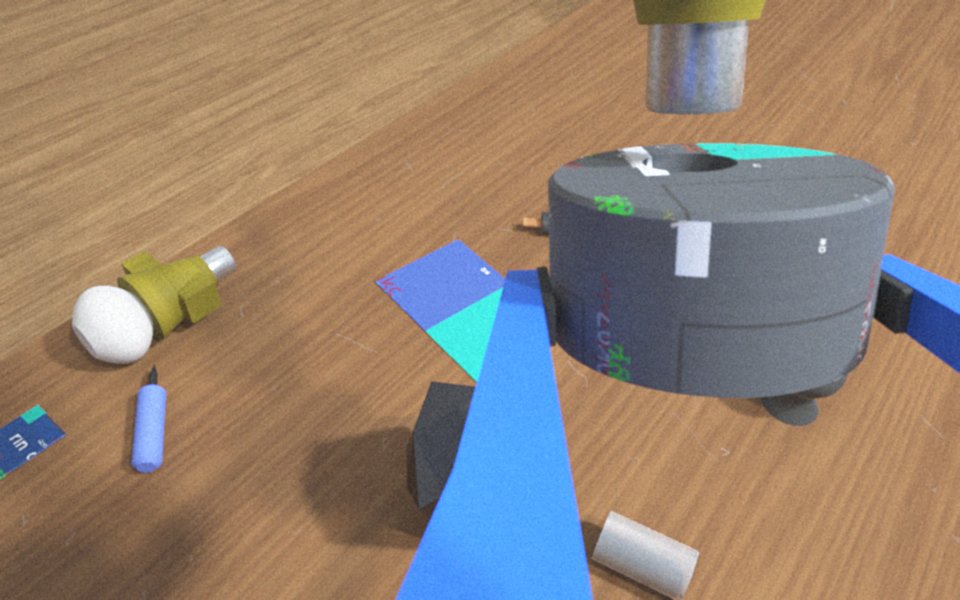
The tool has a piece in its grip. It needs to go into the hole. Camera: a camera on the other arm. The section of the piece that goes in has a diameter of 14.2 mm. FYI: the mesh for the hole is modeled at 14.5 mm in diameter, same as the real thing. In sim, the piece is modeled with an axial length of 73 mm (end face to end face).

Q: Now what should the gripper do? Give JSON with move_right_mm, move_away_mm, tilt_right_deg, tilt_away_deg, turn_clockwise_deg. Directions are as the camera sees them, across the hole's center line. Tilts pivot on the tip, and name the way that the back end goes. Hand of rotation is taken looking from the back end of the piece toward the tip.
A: {"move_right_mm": 0.0, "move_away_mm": 0.0, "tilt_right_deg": 0, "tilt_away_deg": 0, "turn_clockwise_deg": 0}
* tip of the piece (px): (692, 108)
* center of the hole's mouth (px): (689, 162)
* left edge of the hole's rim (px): (642, 162)
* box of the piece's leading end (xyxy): [647, 102, 738, 114]
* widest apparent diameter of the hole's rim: 96 px
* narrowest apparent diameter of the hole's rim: 19 px
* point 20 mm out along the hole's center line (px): (697, 25)
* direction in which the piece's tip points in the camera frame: [0.05, 0.92, 0.38]
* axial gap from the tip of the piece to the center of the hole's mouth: 8.3 mm
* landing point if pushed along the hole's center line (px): (689, 162)
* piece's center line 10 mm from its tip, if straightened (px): (696, 38)
